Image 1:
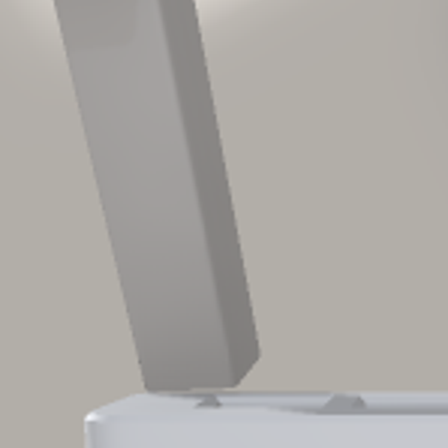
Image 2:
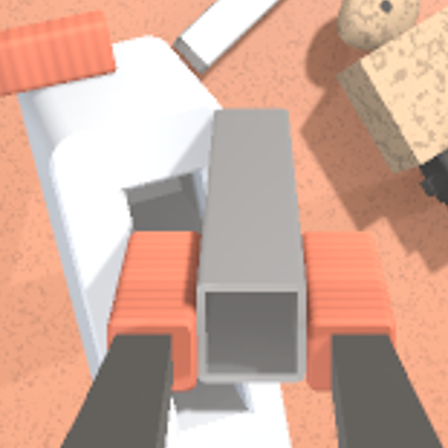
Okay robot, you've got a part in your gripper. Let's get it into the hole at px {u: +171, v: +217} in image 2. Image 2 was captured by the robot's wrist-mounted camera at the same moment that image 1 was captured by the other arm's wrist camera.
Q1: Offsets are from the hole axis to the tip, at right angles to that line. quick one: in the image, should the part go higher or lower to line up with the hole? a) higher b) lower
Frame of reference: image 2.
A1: b
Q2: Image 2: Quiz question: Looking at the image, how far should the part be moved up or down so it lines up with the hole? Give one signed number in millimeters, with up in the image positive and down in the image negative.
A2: -10.1 mm
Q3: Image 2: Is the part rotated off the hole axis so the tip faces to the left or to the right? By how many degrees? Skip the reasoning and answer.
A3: 16° right
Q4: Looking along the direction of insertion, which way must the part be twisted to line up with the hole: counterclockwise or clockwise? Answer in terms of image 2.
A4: counterclockwise
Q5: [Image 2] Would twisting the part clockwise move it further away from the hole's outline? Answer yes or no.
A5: Yes
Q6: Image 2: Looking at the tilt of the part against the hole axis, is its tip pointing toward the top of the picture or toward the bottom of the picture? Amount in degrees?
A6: 3° down
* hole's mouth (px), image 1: (266,400)
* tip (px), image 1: (204,372)
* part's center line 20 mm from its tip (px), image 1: (163,176)
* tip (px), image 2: (251,144)
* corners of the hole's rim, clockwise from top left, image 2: (125,192), (202,172), (215,241), (141,262)
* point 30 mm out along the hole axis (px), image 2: (230,314)
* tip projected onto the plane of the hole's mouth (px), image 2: (247,140)
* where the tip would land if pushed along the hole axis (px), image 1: (205,390)
